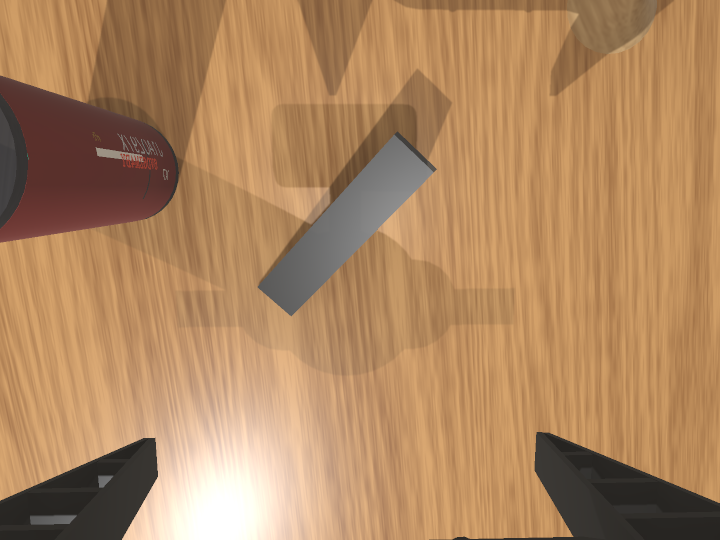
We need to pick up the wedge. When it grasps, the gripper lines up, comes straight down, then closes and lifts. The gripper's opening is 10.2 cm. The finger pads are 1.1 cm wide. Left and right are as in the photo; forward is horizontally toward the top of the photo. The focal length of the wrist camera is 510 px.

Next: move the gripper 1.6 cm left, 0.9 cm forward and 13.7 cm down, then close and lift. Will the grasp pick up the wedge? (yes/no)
no

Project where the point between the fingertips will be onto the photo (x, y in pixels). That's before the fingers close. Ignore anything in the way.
(316, 306)

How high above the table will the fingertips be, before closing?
1.1 cm
